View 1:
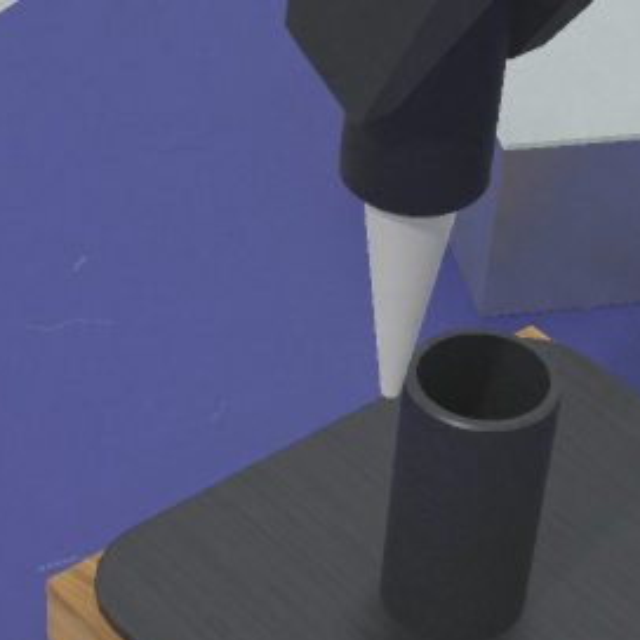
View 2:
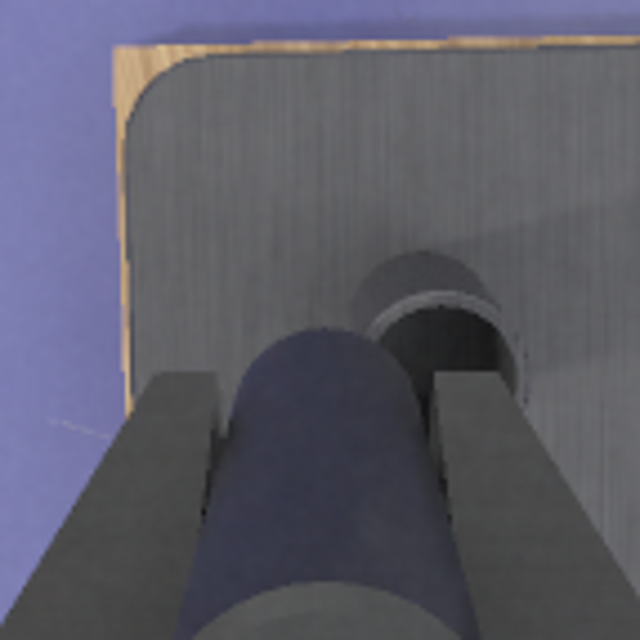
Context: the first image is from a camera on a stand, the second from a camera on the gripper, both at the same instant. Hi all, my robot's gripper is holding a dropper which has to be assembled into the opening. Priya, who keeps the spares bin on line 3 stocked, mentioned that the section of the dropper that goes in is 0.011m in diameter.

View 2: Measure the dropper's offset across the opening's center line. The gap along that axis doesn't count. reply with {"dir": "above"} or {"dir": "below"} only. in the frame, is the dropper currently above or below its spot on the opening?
{"dir": "above"}

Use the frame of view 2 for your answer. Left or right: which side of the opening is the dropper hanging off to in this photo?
left

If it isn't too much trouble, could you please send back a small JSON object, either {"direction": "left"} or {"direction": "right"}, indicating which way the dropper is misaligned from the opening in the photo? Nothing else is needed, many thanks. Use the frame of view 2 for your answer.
{"direction": "left"}
